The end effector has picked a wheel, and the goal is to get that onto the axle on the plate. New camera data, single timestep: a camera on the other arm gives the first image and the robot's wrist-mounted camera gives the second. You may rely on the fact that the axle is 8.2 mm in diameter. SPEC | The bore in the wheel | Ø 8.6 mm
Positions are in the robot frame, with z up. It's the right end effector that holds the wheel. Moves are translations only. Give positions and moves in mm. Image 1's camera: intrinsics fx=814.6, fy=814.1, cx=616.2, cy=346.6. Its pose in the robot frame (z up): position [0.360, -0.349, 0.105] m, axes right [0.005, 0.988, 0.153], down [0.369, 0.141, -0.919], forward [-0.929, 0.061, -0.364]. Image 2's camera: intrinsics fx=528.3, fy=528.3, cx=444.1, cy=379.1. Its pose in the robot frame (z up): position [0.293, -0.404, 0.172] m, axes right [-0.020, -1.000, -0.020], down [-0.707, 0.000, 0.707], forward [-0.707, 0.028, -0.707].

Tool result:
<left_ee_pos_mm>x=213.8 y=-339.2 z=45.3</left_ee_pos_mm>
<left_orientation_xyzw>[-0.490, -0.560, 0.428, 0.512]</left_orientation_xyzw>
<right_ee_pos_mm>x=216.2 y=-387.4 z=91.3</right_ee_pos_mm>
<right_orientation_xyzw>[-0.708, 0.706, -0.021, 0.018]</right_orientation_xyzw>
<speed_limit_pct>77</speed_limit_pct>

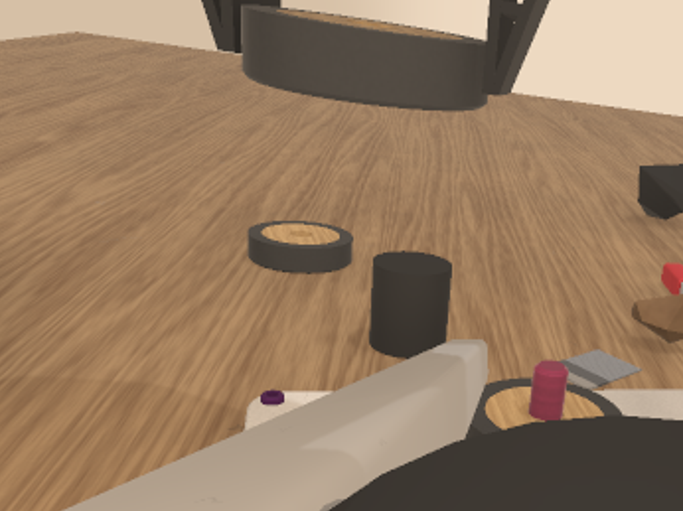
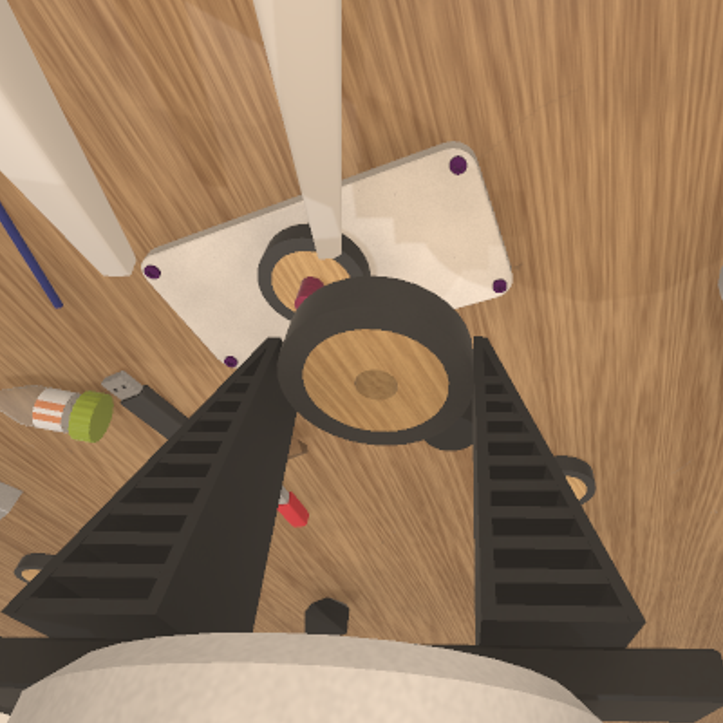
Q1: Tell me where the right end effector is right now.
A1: x=216.2 y=-387.4 z=91.3
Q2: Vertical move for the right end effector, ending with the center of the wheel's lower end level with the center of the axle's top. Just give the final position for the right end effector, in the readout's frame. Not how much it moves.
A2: x=216.2 y=-387.4 z=32.2
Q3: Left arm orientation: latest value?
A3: [-0.490, -0.560, 0.428, 0.512]
